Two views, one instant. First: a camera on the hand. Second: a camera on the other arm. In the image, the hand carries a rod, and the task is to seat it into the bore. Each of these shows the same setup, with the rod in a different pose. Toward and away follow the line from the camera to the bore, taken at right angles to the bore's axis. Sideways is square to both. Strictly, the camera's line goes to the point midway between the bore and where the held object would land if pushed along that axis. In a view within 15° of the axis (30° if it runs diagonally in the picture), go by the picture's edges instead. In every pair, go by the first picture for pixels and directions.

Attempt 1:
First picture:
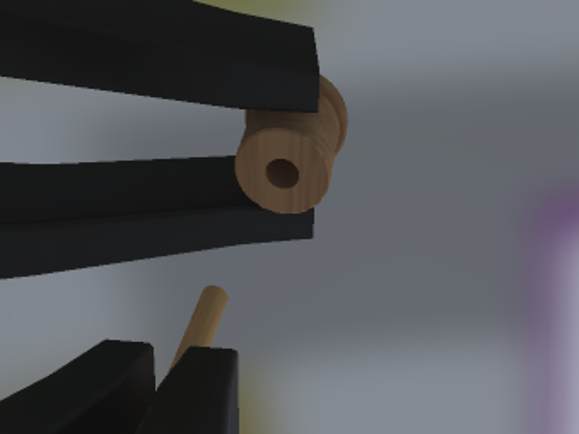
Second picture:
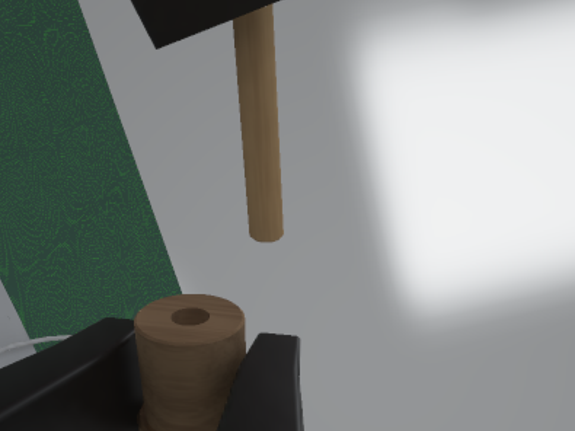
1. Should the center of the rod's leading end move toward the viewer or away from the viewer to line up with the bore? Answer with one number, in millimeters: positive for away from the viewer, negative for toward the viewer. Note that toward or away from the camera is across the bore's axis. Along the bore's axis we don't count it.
-17.1
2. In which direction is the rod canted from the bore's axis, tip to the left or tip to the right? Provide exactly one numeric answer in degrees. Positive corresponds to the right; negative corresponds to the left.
2
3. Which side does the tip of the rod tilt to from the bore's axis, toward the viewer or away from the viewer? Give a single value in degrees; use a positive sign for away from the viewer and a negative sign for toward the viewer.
2
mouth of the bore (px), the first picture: [282, 174]
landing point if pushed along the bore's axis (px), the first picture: [235, 233]
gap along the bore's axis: 19.6 mm

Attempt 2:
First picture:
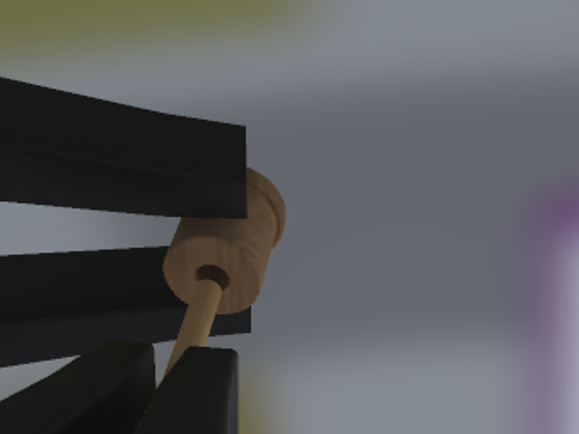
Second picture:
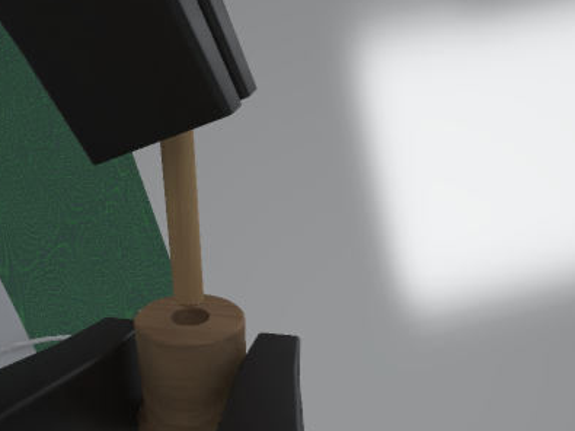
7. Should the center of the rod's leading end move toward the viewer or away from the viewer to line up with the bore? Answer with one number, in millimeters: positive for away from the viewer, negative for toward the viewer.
0.0
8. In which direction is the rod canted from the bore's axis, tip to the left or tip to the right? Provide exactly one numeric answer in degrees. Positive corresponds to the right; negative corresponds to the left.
0
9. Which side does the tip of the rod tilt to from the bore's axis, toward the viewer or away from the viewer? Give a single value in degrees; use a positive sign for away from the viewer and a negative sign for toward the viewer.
0
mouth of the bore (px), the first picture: [212, 278]
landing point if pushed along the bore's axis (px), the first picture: [212, 278]
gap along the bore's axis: 2.9 mm

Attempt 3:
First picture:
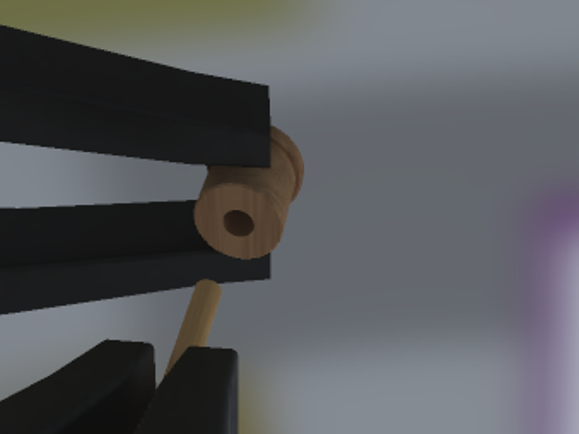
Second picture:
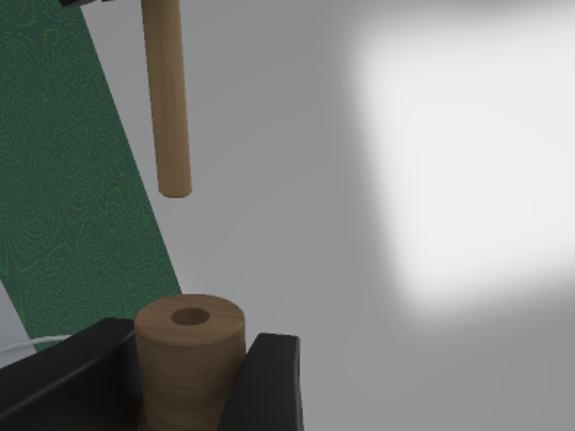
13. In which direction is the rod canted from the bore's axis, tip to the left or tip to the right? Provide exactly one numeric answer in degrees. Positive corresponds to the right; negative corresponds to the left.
0
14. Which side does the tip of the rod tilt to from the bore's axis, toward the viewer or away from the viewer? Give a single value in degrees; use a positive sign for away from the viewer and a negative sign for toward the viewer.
0
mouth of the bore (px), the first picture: [238, 223]
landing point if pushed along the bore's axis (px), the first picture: [231, 221]
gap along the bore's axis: 21.8 mm
